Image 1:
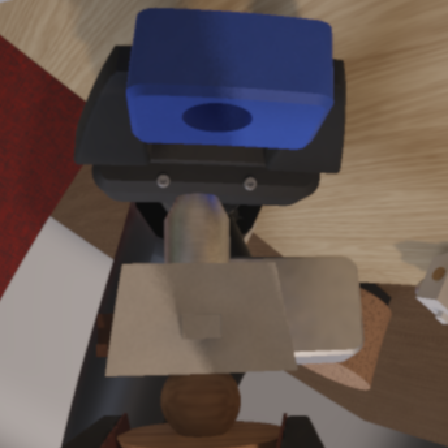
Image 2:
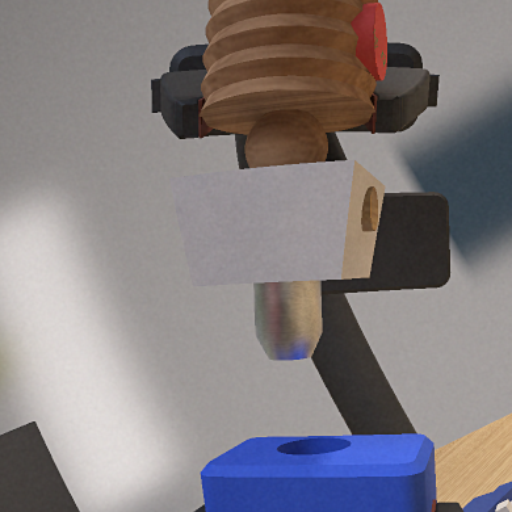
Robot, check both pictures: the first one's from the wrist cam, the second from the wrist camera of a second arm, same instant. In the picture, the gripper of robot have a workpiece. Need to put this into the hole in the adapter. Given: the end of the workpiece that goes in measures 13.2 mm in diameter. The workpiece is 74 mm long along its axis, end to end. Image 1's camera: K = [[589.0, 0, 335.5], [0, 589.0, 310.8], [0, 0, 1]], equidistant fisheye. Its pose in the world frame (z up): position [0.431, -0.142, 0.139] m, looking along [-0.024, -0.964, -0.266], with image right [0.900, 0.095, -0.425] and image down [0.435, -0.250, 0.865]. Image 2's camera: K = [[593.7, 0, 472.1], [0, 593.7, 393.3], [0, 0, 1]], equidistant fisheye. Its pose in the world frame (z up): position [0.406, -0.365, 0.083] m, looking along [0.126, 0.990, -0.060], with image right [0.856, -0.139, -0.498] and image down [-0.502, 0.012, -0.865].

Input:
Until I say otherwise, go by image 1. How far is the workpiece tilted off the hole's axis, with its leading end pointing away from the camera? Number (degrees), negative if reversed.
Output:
-4

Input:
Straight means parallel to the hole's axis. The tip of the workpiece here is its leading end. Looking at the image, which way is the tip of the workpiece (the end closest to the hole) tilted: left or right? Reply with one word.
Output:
left

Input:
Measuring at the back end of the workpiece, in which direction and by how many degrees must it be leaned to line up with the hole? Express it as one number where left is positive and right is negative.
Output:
+2°

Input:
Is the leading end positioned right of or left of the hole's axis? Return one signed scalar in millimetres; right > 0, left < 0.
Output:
-3.4
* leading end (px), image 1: [197, 198]
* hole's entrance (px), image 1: [217, 118]
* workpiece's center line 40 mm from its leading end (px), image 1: [200, 397]
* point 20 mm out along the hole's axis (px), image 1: [213, 208]
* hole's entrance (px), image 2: [313, 445]
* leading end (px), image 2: [290, 357]
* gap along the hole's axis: 17.8 mm
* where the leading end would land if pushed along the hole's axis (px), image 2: [296, 446]
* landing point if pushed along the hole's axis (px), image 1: [201, 118]

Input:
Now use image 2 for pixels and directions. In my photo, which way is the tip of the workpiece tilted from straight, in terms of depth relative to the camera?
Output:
Away from the camera
